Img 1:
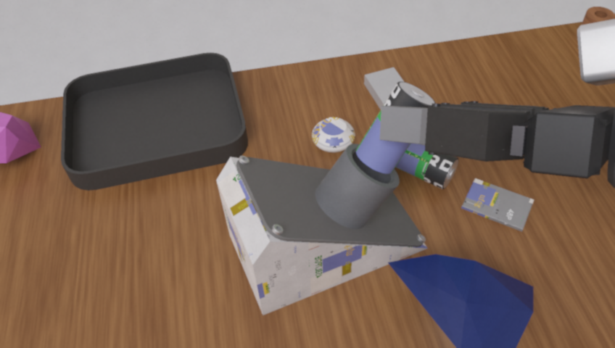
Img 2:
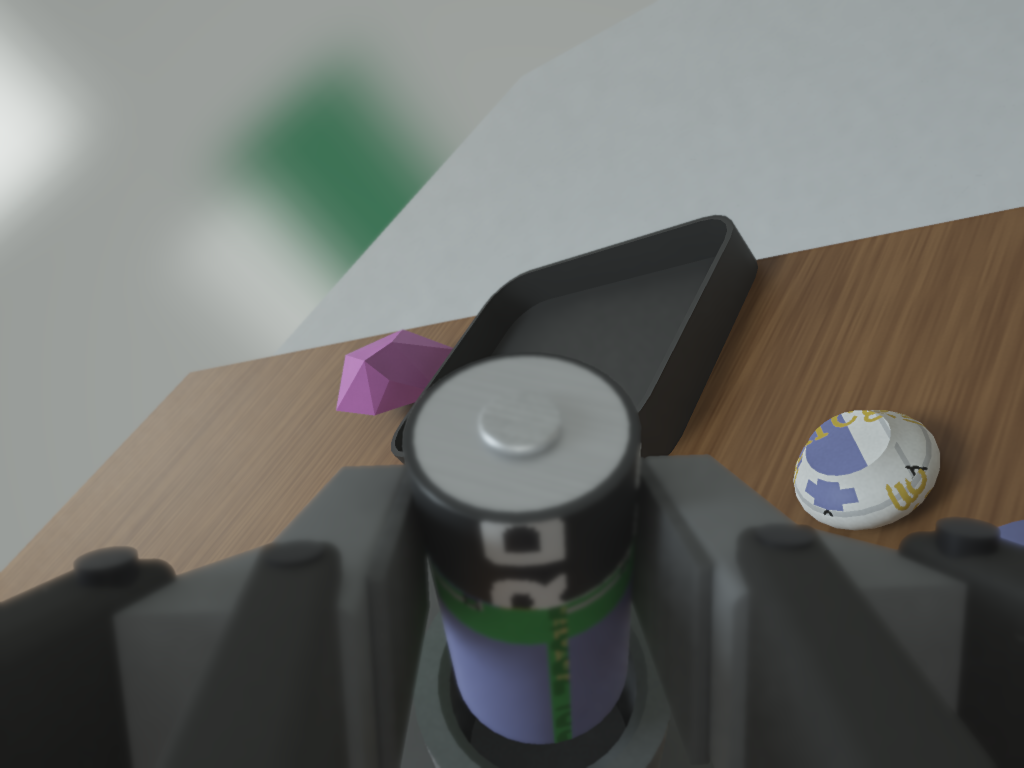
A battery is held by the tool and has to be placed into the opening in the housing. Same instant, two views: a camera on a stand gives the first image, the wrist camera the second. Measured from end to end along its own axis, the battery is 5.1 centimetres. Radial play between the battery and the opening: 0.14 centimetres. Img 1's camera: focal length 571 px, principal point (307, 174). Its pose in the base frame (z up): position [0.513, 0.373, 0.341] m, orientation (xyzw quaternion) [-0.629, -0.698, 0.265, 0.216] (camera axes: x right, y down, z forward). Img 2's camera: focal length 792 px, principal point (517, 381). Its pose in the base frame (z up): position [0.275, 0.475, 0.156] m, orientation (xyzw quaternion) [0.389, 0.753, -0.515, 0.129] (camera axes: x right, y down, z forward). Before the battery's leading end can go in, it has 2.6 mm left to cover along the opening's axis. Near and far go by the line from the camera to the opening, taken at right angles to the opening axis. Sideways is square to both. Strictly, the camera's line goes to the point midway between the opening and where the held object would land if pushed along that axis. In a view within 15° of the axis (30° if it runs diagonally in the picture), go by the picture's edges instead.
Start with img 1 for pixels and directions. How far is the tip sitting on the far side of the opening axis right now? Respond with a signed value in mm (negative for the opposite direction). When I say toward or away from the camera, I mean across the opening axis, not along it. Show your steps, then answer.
Img 1: tip at (374, 160), opening at (373, 165)
Img 2: tip at (541, 658), opening at (542, 674)
Let g be the gap along the axis, d the offset away from img 1's camera, and s the offset to the right in img 1
s ≈ -1.3 mm
In img 1 it looks 2.5 mm out along the axis: 0.91 g + 0.42 d = 2.5
In img 2 it looks 0.1 mm across the axis (right is positive): 0.97 d + 0.23 s = 0.1
Solving: g = 2.6 mm, d = 0.4 mm
=> 0.4
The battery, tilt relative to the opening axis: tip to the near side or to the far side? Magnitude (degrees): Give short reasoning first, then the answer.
If it were straight, the battery would be seen about 66° from end-on
It's seen about 67° from end-on
Its back end leans 67 - 66 = 1° to the far side, so its tip points to the near side
=> near side, 1°
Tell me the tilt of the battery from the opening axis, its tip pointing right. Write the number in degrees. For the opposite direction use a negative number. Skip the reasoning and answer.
5
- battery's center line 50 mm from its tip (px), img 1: (417, 93)
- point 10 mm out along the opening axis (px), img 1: (382, 153)
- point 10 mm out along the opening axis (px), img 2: (539, 645)
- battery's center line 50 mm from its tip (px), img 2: (520, 426)
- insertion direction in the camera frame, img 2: [0.06, 0.67, 0.74]
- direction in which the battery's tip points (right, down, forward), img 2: [0.06, 0.74, 0.67]
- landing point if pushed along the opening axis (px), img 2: (541, 665)
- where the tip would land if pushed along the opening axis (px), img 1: (371, 163)
